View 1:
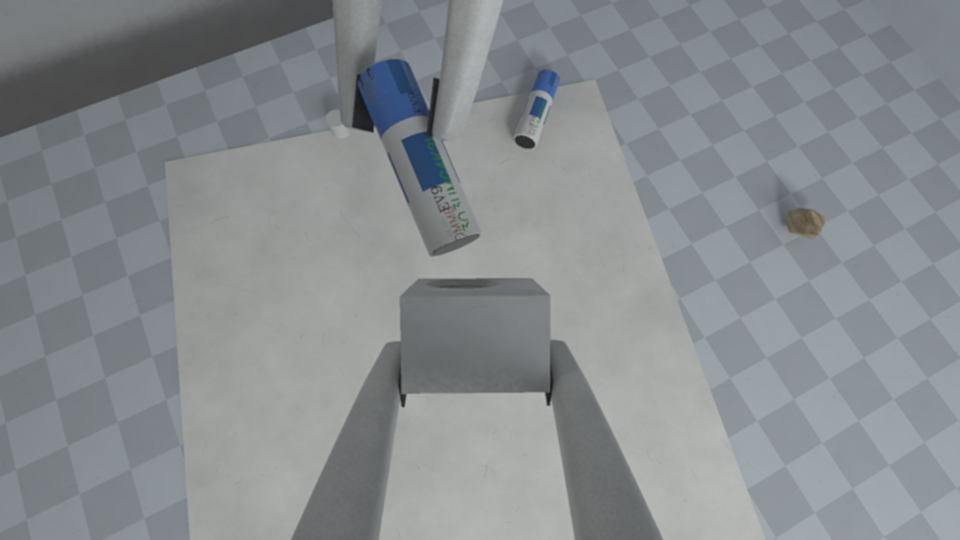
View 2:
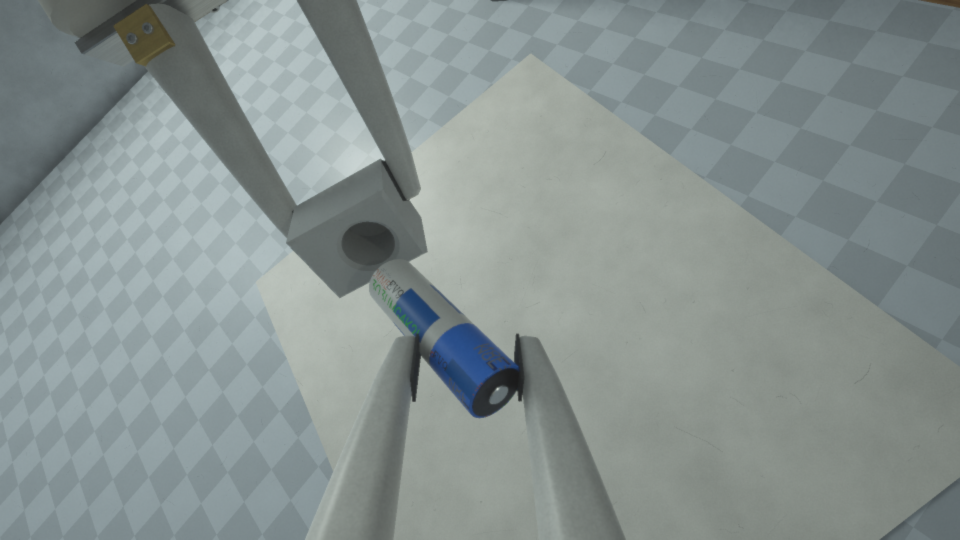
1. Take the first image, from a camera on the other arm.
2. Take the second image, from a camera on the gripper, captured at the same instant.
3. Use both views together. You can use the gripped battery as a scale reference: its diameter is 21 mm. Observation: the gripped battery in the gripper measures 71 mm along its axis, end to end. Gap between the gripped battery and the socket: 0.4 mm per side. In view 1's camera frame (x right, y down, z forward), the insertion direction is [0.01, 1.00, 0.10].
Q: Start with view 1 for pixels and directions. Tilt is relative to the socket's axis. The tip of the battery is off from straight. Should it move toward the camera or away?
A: away

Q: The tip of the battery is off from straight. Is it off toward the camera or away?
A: toward

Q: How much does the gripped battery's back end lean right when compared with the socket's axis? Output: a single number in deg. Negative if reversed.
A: -22

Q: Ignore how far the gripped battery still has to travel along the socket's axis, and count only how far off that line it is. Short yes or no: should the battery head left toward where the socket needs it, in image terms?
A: No

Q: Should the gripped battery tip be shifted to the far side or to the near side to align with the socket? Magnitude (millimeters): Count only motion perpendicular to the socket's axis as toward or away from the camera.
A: Near side, 12.5 mm

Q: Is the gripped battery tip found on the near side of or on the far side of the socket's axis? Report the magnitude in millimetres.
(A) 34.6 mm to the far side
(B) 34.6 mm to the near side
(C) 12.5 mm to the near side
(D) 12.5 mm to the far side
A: D
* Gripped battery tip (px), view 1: (456, 245)
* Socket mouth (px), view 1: (463, 283)
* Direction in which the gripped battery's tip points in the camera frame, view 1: [0.39, 0.92, -0.09]
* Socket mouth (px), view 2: (368, 246)
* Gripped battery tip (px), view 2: (392, 281)
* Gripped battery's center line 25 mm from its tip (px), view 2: (423, 314)
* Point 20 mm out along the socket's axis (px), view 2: (368, 275)
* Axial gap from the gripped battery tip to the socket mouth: 12.4 mm
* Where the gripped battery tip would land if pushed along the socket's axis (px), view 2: (390, 263)
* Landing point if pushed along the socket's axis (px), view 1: (456, 279)
